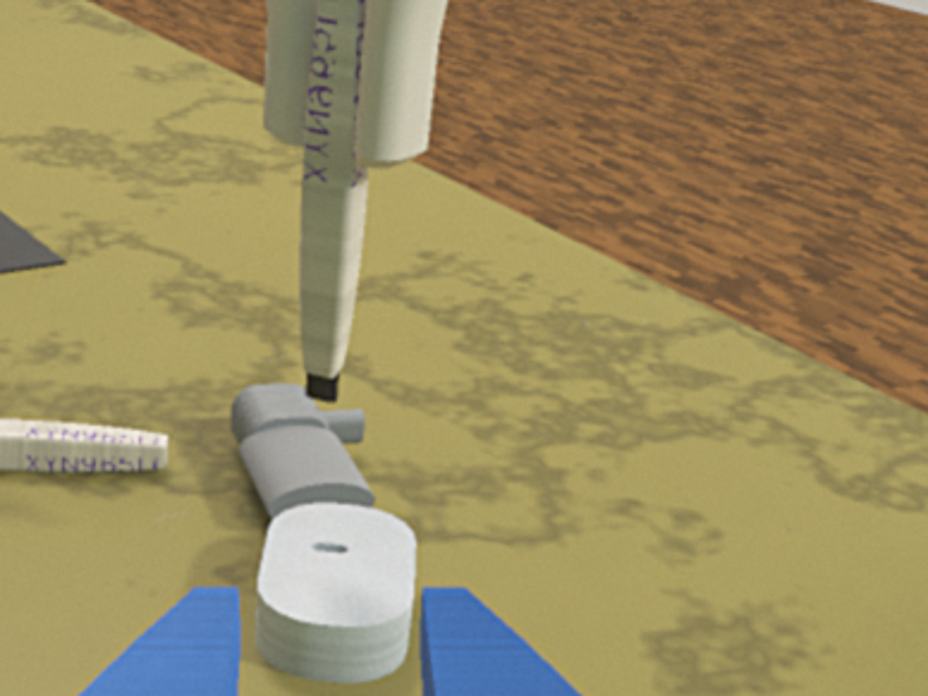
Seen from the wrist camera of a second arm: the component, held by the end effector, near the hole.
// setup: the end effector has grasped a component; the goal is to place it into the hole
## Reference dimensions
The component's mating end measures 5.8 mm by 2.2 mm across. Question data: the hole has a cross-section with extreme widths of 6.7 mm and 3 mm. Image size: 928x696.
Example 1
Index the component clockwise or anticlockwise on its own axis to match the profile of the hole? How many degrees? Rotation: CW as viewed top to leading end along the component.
Can't tell exactly from this view: probably between 0 degrees and 34 degrees anticlockwise. A closer look or another angle would help.

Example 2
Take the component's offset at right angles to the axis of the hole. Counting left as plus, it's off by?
3.5 mm

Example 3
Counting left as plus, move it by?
-3.5 mm

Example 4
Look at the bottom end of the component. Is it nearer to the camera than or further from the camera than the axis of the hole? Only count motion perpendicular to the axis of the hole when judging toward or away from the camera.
Further

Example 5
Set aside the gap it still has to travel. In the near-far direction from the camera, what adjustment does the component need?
Move it nearer the camera.

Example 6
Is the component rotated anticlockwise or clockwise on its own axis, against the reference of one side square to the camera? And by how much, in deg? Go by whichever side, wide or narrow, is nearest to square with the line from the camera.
Can't tell exactly from this view: probably between 41 degrees clockwise and 8 degrees clockwise. A closer look or another angle would help.

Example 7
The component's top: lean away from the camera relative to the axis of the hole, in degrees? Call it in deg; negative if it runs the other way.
-5

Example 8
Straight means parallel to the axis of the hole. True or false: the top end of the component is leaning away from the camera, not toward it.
False

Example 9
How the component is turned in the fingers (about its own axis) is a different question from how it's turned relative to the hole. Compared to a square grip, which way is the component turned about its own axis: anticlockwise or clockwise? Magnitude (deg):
Can't tell exactly from this view: somewhere between 1 degree anticlockwise and 34 degrees anticlockwise. I'd look again from closer, or from another side.

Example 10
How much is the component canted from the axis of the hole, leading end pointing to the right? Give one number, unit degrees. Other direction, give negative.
1
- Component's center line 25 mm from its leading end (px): (329, 263)
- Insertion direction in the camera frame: [-0.07, 0.83, 0.55]
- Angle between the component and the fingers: 5 degrees
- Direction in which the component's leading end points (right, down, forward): [-0.06, 0.78, 0.62]

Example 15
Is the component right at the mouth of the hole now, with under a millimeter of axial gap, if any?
No
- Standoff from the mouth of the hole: 28.6 mm
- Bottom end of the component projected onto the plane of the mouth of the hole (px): (310, 540)
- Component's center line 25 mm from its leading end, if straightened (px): (331, 257)
